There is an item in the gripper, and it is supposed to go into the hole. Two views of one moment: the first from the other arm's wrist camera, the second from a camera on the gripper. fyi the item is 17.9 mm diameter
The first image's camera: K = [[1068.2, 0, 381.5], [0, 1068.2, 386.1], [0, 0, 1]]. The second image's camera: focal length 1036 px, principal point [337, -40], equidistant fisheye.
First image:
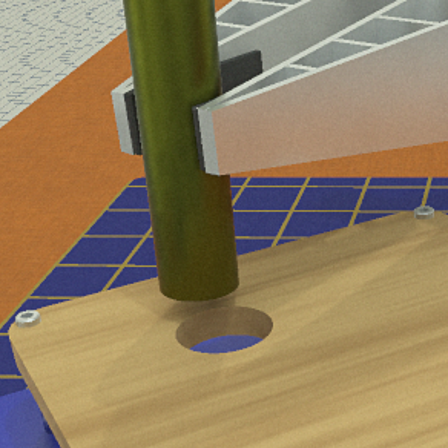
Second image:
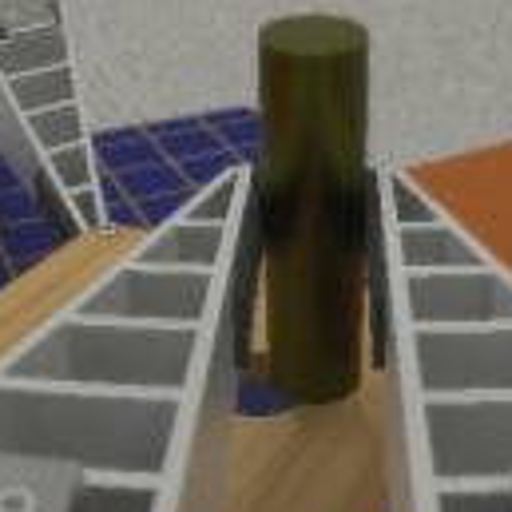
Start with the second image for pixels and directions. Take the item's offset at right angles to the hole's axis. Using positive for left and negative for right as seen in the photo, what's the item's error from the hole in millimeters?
-10.9 mm
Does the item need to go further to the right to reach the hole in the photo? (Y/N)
N
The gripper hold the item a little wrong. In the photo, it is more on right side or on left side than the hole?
Right side
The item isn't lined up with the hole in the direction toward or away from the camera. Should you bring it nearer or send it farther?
Farther
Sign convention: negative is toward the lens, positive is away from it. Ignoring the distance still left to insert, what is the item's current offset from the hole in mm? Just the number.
-5.3
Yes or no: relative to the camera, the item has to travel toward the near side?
No
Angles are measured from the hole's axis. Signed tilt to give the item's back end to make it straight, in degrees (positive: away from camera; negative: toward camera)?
+3°
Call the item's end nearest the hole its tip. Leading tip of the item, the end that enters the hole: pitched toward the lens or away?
Away
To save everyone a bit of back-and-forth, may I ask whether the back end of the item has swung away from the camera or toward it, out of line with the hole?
Toward
